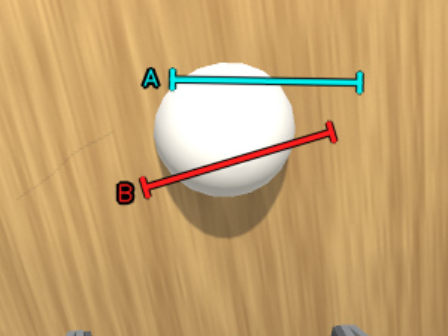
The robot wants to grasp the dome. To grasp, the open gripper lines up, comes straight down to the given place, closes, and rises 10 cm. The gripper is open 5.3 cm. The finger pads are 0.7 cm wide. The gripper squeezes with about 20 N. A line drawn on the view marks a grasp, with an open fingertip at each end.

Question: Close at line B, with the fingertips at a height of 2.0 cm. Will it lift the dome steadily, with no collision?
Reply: No.
